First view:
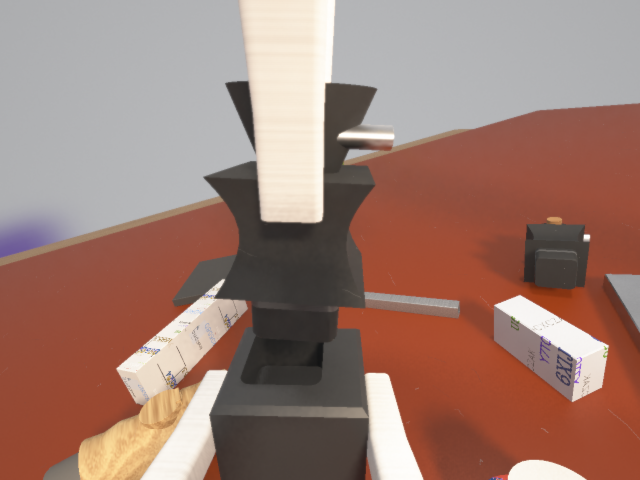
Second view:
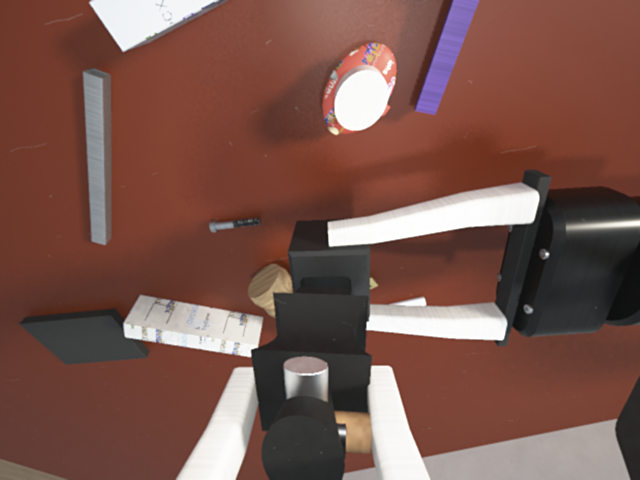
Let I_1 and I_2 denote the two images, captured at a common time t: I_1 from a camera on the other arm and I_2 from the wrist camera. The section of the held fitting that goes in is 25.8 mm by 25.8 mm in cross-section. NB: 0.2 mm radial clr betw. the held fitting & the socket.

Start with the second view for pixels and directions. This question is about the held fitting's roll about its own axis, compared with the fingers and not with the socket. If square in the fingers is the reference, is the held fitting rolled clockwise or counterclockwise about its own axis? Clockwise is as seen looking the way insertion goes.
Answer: Clockwise
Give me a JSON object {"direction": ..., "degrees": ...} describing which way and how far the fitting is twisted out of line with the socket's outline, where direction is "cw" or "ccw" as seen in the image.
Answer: {"direction": "cw", "degrees": 2.4}
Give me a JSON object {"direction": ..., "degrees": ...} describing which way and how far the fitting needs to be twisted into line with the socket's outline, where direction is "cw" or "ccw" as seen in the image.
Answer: {"direction": "ccw", "degrees": 2.4}
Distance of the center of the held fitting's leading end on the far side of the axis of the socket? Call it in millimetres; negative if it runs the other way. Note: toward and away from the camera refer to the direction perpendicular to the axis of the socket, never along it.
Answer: -5.3
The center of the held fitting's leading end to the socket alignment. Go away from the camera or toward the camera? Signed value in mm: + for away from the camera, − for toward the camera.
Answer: 5.3
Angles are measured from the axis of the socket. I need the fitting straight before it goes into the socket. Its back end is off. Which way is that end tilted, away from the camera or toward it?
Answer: Toward the camera.
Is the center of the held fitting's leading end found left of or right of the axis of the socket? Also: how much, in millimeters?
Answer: 0.8 mm left
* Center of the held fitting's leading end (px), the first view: (299,317)
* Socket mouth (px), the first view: (285,355)
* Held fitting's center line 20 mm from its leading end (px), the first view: (299,262)
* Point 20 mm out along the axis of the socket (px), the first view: (282,306)
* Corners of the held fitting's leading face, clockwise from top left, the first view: (271,297), (337,301), (334,343), (252,337)
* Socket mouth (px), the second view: (326,297)
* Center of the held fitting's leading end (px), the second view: (324,308)
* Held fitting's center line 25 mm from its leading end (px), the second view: (319,346)
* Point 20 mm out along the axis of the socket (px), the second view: (325,323)
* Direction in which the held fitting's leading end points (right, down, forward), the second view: [0.08, -0.43, 0.90]
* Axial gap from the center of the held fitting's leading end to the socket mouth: 15.7 mm
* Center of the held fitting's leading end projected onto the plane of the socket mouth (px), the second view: (325,289)
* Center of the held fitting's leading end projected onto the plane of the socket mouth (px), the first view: (301,355)
